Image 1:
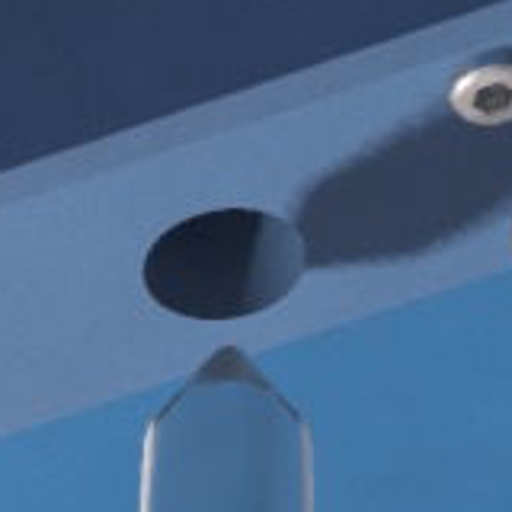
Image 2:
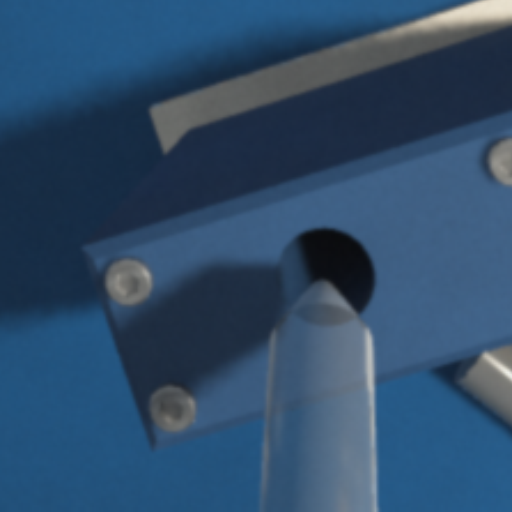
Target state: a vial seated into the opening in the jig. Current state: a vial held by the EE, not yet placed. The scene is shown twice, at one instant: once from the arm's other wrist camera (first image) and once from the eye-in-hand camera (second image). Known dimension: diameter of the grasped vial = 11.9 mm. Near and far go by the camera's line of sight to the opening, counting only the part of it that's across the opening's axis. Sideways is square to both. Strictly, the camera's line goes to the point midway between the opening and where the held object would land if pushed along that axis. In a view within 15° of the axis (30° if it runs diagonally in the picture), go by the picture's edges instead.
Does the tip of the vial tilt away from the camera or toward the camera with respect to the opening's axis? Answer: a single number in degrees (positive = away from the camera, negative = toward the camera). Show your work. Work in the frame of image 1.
If it were straight, the vial would be seen about 52° from end-on
It's seen about 35° from end-on
Its rear end leans 52 - 35 = 17° toward the camera, so its tip points away from the camera
Final answer: 17
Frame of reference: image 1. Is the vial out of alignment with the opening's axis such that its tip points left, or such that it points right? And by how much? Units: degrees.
5° right
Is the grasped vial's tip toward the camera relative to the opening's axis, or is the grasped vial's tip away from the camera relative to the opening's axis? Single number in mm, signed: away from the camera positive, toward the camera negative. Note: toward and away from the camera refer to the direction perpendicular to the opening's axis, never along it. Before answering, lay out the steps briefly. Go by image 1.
Image 1: tip at (229, 363), opening at (225, 265)
Image 2: tip at (322, 291), opening at (325, 277)
Let g be the gap along the axis, d the offset away from image 1's camera, and s the offset to the right in image 1
s ≈ -0.8 mm
In image 1 it looks 7.1 mm out along the axis: 0.76 g + 0.65 d = 7.1
In image 2 it looks 1.7 mm out along the axis: 0.34 g - 0.84 d + 0.43 s = 1.7
Solving: g = 8.5 mm, d = 1.0 mm
Final answer: 1.0
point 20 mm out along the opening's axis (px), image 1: (257, 483)
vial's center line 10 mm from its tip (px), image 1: (227, 446)
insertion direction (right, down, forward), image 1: [-0.13, -0.59, 0.80]
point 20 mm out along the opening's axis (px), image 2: (302, 333)
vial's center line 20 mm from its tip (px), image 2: (320, 400)
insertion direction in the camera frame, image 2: [0.11, -0.06, 0.99]
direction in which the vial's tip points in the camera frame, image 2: [-0.01, -0.34, 0.94]
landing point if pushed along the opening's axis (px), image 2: (331, 268)
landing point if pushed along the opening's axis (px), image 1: (216, 275)
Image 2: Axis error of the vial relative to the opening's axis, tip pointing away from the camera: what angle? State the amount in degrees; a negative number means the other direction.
-13
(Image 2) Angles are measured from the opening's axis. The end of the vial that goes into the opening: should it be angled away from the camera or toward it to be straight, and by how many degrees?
Away from the camera, 13°
